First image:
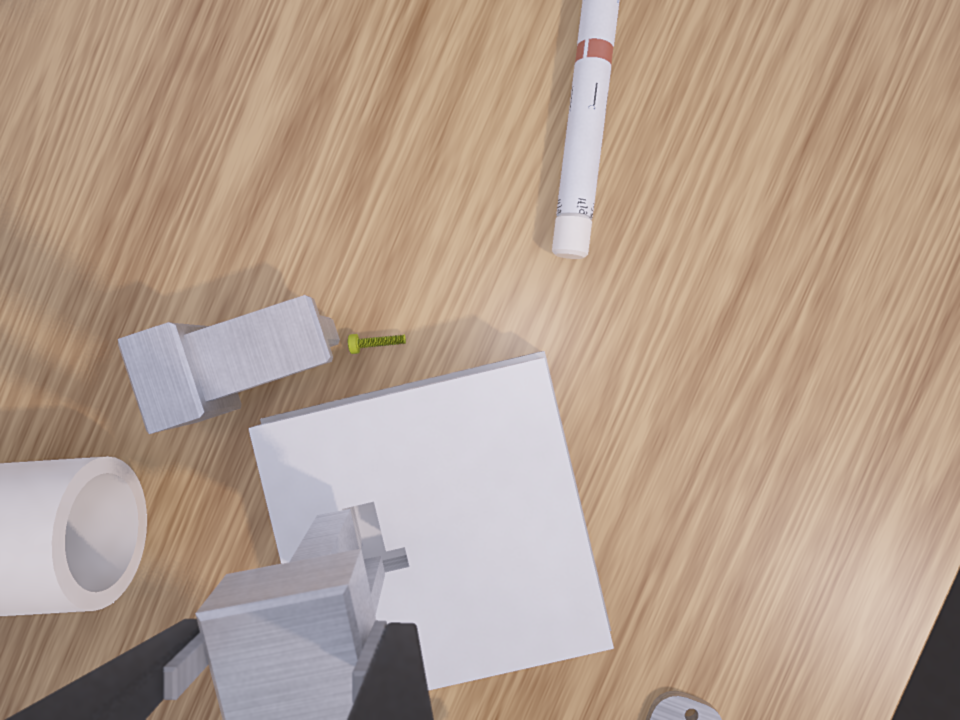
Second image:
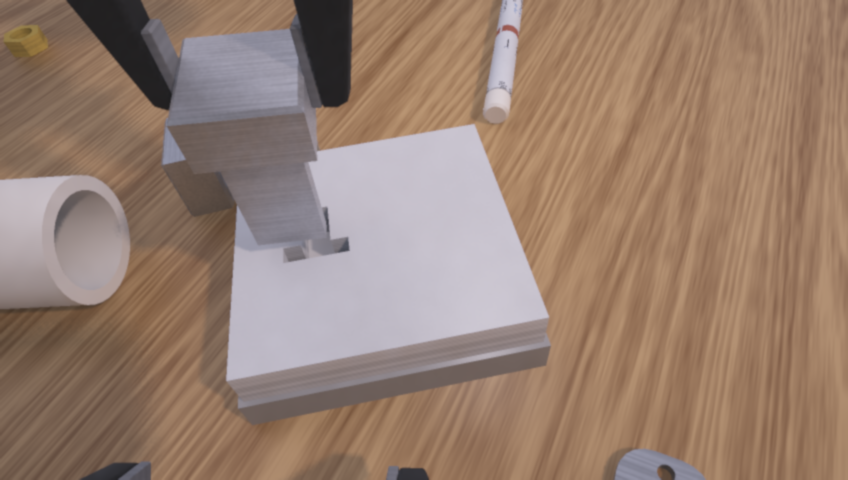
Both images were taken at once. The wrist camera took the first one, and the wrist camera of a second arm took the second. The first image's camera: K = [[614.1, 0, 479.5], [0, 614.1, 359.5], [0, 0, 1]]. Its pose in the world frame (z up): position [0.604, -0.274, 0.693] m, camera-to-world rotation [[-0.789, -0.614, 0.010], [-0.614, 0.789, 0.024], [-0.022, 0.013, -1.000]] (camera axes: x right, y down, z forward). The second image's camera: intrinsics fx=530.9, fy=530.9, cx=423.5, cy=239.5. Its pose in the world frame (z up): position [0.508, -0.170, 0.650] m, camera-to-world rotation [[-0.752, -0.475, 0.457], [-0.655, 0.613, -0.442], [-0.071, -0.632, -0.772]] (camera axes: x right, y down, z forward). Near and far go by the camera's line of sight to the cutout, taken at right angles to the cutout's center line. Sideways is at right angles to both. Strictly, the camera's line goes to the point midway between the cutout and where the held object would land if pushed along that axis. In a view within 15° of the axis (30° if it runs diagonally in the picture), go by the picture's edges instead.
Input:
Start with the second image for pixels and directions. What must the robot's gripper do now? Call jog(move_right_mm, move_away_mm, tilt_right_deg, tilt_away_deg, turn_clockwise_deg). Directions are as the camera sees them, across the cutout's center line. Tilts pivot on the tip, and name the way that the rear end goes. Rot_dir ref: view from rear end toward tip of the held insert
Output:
jog(4.0, -2.6, -1, 7, -3)
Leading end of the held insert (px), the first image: (342, 545)
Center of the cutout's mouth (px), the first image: (366, 540)
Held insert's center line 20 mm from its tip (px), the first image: (324, 585)
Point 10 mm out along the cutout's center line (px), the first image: (357, 553)
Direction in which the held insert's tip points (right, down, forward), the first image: [-0.04, -0.12, 0.99]
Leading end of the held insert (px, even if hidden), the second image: (293, 216)
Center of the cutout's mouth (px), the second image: (314, 232)
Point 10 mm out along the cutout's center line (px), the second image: (306, 207)
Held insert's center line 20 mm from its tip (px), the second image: (275, 168)
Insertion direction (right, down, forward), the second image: [0.07, 0.63, 0.77]
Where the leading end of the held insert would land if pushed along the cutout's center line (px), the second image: (299, 230)
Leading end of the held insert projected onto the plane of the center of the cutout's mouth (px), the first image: (348, 537)
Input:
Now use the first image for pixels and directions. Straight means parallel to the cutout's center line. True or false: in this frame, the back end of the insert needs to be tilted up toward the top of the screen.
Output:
True
